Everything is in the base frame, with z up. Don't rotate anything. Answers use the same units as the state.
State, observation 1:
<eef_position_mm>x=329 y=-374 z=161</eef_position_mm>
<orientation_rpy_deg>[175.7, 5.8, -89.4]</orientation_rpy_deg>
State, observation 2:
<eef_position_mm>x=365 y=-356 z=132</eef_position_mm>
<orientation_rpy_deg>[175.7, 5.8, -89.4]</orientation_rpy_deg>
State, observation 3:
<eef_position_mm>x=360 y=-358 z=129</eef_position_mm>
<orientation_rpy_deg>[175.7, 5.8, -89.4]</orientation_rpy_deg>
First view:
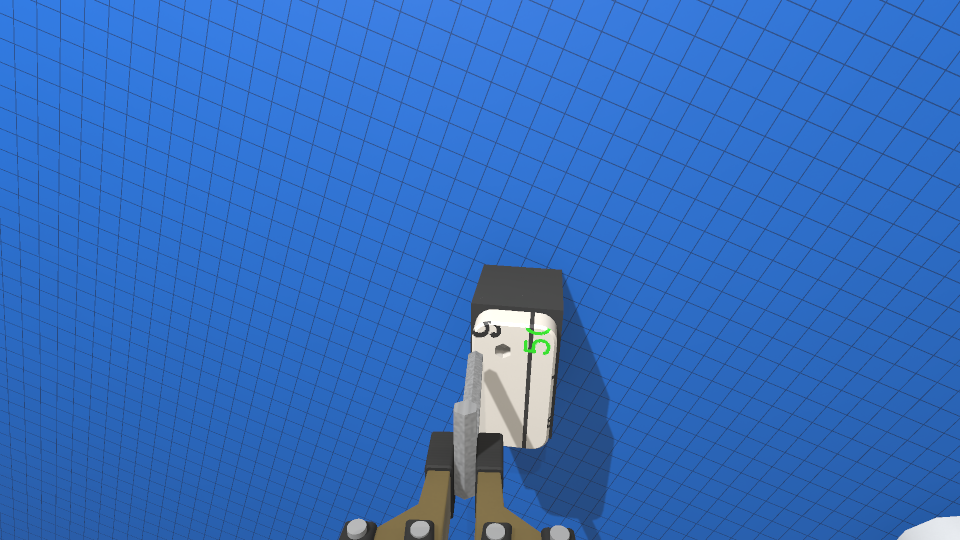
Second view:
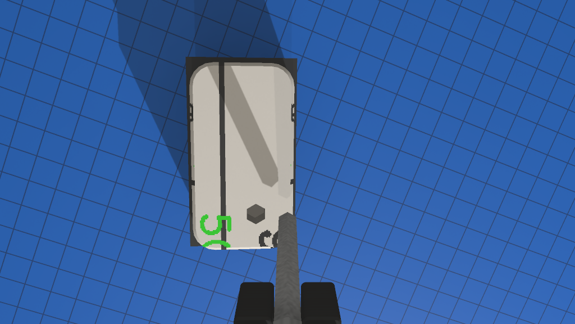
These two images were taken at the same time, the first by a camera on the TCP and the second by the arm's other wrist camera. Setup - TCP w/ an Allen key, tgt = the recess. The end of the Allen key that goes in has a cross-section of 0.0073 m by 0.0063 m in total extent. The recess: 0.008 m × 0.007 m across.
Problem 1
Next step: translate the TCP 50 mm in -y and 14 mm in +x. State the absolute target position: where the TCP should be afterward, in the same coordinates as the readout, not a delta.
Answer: x=374 y=-408 z=129
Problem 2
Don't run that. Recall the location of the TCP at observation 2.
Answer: x=365 y=-356 z=132
